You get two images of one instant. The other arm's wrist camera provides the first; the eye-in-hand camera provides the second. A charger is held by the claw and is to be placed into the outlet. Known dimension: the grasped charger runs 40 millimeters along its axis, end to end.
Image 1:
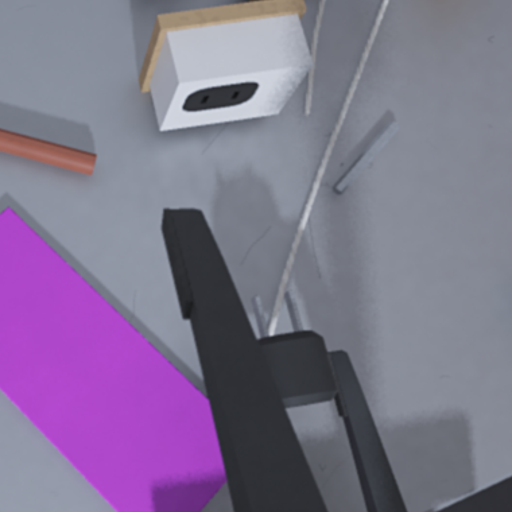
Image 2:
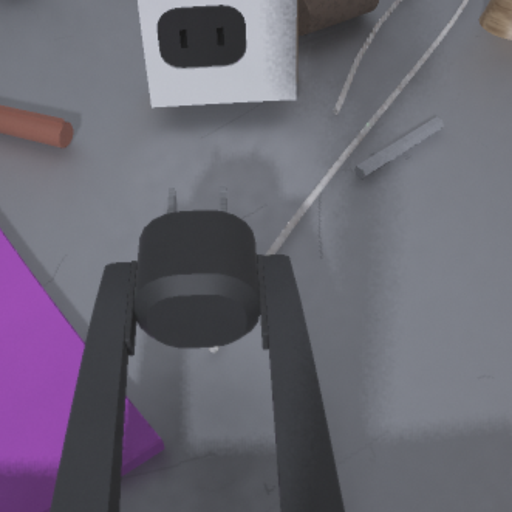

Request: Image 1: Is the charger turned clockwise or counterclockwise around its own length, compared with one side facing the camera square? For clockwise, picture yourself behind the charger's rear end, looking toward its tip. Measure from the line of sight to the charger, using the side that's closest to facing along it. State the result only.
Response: Clockwise

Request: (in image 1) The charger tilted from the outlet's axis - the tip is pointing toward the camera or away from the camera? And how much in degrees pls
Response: 0°
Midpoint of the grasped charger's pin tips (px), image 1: [271, 294]
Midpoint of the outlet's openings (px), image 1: [220, 97]
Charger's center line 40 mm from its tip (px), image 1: [300, 404]
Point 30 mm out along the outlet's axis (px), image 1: [238, 165]
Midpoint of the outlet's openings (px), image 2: [202, 37]
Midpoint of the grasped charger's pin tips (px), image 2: [198, 195]
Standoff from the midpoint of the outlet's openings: 81 mm
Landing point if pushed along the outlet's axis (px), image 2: [201, 38]
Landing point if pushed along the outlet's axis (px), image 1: [219, 97]
